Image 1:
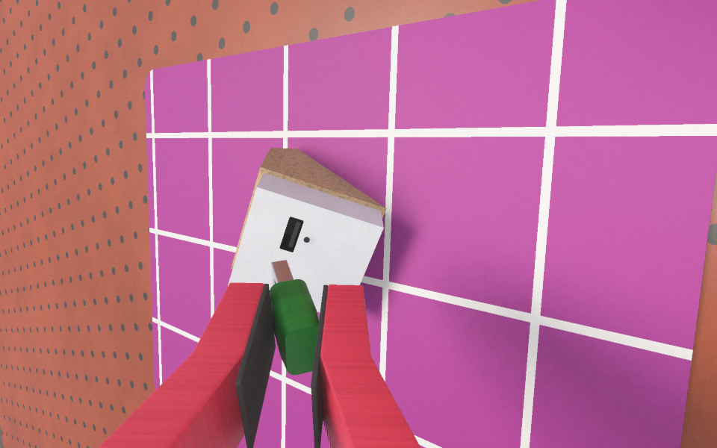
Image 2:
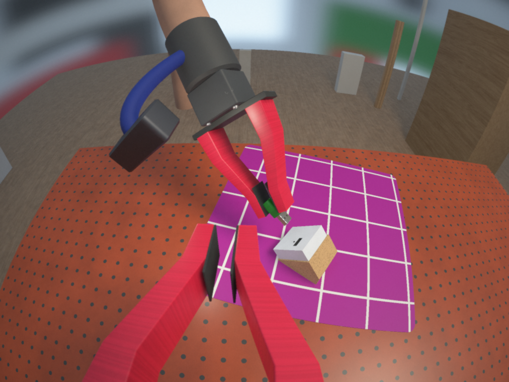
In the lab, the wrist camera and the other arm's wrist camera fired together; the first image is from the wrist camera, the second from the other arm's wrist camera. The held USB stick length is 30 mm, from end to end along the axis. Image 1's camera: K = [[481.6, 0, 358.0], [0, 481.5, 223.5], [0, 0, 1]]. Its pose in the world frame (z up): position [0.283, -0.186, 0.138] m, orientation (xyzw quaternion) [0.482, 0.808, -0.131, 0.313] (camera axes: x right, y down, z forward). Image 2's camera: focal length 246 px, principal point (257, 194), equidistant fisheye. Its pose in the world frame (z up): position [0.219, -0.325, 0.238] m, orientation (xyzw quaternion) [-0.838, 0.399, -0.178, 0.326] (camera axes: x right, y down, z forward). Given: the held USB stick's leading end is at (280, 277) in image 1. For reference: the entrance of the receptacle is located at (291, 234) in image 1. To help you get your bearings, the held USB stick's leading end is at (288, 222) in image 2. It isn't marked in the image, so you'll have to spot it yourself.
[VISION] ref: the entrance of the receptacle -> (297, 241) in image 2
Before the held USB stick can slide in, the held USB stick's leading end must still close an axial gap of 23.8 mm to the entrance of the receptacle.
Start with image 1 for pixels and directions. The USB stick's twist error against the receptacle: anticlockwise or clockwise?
The twist error is anticlockwise.
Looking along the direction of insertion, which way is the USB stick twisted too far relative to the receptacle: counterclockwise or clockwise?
counterclockwise
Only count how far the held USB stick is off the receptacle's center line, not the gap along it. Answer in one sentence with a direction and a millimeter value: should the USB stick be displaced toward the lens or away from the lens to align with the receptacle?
It should be displaced 2 mm toward the lens.
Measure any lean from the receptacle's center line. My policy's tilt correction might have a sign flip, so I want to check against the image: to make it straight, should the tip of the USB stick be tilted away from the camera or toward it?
The tip should be tilted away from the camera.
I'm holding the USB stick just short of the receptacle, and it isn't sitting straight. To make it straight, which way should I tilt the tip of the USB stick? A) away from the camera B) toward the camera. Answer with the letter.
A
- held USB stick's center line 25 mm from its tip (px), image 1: (299, 338)
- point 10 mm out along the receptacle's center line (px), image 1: (288, 248)
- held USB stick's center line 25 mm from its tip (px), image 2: (271, 203)
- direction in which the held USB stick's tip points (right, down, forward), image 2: [0.67, 0.74, -0.03]
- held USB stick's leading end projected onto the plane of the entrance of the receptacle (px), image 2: (299, 240)
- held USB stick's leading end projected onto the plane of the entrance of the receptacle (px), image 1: (288, 240)
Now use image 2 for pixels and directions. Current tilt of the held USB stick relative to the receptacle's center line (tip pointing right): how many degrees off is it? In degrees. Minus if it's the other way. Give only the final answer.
+11
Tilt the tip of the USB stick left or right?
Left
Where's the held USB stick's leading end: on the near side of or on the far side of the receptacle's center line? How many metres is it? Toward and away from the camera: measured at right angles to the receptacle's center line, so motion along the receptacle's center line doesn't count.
far side, 0.001 m
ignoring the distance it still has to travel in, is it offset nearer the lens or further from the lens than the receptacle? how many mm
further from the lens, 1 mm
